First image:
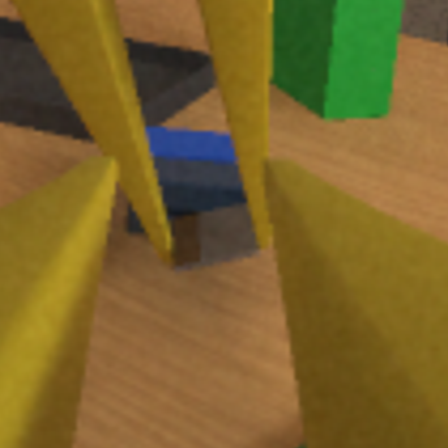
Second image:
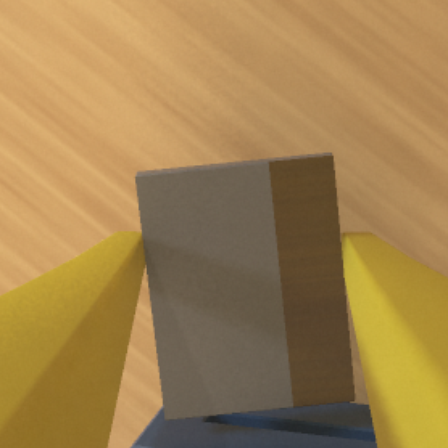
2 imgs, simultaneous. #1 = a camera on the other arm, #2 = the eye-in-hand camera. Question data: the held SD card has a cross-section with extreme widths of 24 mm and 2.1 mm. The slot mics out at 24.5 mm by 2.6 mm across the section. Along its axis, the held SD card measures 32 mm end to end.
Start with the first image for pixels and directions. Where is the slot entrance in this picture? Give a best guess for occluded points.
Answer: [197, 215]
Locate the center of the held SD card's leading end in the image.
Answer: [211, 213]
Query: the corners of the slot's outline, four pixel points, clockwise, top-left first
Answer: [157, 207], [237, 214], [237, 222], [157, 215]
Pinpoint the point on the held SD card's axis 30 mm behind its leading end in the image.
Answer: [216, 258]
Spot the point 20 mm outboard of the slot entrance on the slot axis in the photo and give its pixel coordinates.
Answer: [193, 242]
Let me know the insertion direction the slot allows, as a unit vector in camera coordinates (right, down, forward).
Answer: [0.03, -0.25, 0.97]
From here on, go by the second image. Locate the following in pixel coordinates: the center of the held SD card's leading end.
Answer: [260, 407]
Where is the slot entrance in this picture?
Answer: [298, 426]
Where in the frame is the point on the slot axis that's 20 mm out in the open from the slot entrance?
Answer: [295, 279]
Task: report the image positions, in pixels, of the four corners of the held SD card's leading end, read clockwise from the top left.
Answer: [166, 413], [354, 394], [355, 401], [165, 421]
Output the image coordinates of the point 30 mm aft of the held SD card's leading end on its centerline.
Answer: [235, 179]
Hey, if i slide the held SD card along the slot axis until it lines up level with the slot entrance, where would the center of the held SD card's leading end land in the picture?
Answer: [260, 431]
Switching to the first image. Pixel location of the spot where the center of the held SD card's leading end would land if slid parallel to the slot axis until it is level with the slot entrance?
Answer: [211, 209]
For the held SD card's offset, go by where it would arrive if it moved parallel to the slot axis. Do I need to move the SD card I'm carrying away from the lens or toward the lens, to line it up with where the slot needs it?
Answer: I need to move it away from the lens.
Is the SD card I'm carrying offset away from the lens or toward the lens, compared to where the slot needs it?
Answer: It's offset toward the lens.
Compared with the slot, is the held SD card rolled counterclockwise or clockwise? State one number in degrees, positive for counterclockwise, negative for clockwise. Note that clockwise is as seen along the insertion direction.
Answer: 17
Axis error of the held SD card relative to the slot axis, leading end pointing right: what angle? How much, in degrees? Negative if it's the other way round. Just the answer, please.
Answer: -5
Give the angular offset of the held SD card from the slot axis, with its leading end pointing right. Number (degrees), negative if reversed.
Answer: -5
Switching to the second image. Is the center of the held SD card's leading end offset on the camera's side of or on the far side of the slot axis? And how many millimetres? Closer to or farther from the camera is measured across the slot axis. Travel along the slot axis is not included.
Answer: camera's side, 1 mm
